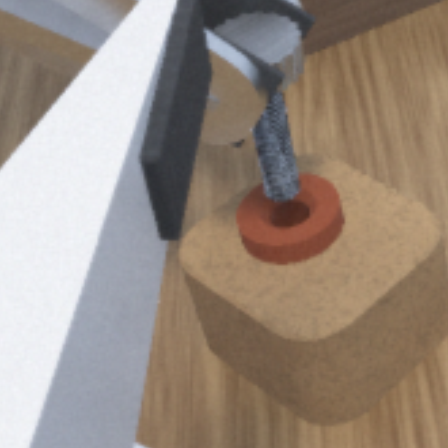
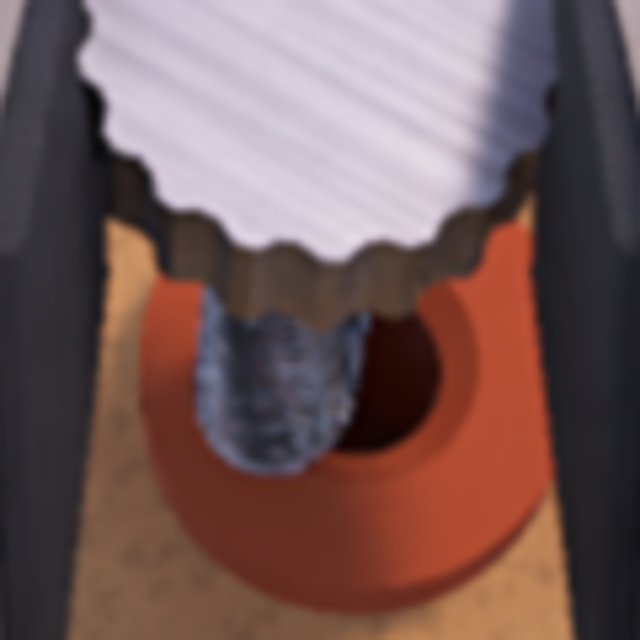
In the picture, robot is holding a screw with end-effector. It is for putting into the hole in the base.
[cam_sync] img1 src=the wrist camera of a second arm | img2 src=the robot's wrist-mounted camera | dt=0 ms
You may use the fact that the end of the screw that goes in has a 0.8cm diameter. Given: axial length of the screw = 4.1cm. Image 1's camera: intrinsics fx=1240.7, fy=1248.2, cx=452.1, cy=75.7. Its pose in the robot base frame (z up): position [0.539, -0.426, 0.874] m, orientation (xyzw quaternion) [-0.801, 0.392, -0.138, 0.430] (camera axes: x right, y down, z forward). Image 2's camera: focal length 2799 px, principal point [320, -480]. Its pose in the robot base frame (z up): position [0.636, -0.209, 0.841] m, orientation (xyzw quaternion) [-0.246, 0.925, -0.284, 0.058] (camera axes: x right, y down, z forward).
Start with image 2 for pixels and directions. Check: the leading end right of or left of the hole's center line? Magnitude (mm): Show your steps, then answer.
Leading end at [270, 399], hole at [358, 358]
Gap along the axis ≈ 1.0 mm
Pushed straight in, it lands at [270, 405]
Its miss has a component of 82.7 px left
Scale that way ≈ 19.46 px/mm
Offset = 82.7 / 19.46 = 4.2 mm
=> 4.2 mm left

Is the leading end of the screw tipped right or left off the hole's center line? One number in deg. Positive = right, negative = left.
-1

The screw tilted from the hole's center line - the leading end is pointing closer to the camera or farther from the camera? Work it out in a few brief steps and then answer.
If it were straight, the screw would be seen about 16° from end-on
It's seen about 20° from end-on
Its upper end leans 20 - 16 = 4° farther from the camera, so its leading end points closer to the camera
=> Closer

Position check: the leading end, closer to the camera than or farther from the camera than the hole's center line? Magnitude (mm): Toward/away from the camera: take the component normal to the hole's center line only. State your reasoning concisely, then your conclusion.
Image 2: leading end at [270, 399], hole at [358, 358]
Image 1: leading end at [283, 189], hole at [287, 208]
Let g be the gap along the axis, d the offset away from image 2's camera, and s the offset to the right in image 2
s ≈ -4.2 mm
In image 2 it looks -2.7 mm out along the axis: 0.29 g + 0.95 d + 0.05 s = -2.7
In image 1 it looks 4.1 mm out along the axis: 0.76 g - 0.36 d - 0.54 s = 4.1
Solving: g = 1.0 mm, d = -2.9 mm
=> 2.9 mm closer
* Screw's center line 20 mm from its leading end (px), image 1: [269, 121]
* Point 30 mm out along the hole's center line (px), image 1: [259, 98]
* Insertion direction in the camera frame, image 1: [0.12, 0.80, 0.59]
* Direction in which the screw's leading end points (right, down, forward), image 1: [0.06, 0.77, 0.63]
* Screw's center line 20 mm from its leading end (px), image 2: [293, 242]
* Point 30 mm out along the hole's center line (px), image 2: [389, 145]
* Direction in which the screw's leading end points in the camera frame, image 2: [-0.06, 0.61, 0.79]
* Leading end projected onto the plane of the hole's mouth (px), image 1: [283, 193]

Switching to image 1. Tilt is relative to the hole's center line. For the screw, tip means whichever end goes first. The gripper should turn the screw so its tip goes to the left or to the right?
So the tip goes to the right.

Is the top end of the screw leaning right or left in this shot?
Right.

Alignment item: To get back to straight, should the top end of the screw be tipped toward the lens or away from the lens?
The top end should be tipped 3° away from the lens.

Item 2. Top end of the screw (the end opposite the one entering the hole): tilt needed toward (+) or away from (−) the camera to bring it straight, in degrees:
-3°
